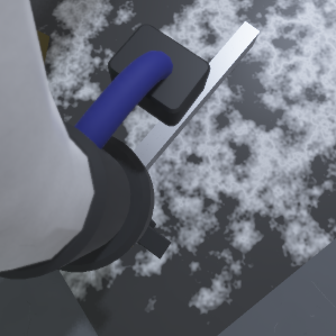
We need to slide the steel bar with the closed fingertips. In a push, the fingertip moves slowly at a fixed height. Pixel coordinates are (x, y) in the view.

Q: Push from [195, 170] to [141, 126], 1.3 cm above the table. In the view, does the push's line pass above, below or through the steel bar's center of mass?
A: Below it

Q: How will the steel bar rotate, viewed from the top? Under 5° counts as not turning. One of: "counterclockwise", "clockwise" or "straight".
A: clockwise
